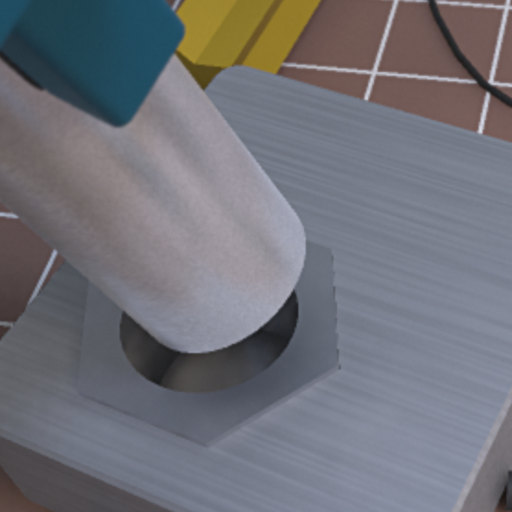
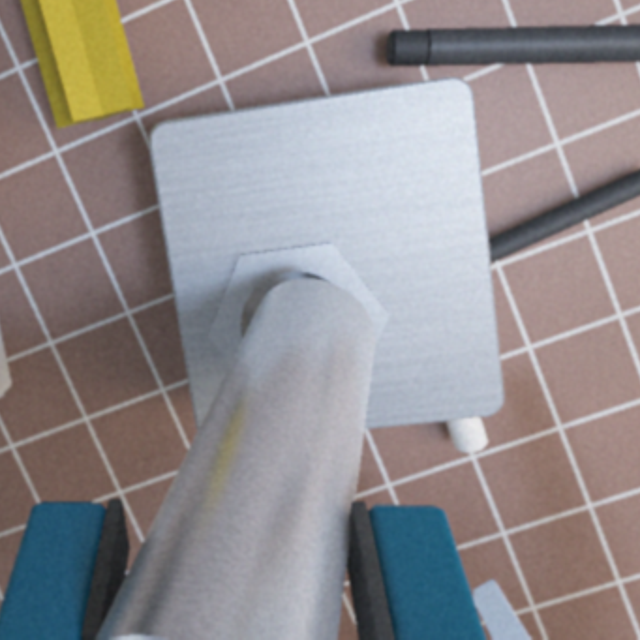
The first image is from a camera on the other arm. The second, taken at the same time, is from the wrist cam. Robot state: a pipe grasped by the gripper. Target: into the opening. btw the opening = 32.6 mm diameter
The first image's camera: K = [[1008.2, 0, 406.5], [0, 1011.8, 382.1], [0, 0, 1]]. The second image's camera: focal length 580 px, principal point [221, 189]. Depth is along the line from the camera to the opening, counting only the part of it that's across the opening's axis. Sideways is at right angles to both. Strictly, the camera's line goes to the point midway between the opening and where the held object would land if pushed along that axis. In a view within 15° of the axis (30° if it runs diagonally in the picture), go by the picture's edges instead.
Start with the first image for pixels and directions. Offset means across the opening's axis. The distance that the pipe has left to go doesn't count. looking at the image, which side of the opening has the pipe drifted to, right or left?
right
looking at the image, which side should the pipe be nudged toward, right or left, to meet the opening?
left
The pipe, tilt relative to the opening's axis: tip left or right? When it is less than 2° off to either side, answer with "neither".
right
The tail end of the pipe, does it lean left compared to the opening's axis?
yes
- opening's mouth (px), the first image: [209, 317]
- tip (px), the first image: [221, 270]
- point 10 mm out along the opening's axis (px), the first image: [196, 282]
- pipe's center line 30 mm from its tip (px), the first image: [116, 157]
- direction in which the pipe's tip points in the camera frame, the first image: [0.37, 0.46, 0.81]
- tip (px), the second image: [313, 332]
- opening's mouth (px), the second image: [296, 326]
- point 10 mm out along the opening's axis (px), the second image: [298, 339]
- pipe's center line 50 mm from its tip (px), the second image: [269, 476]
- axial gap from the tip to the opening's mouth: 12.3 mm
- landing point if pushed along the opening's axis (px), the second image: [309, 316]
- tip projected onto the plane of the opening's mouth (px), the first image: [235, 314]
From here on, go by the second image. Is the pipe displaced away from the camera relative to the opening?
No
